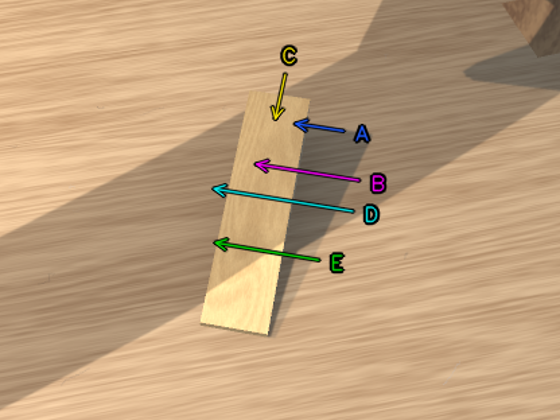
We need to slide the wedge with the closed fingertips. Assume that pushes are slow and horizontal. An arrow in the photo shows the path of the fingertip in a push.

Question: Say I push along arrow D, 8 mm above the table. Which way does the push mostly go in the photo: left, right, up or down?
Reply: left

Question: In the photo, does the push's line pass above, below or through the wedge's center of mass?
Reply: Below it

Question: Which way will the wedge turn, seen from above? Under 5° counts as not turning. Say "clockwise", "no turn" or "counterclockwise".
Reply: clockwise
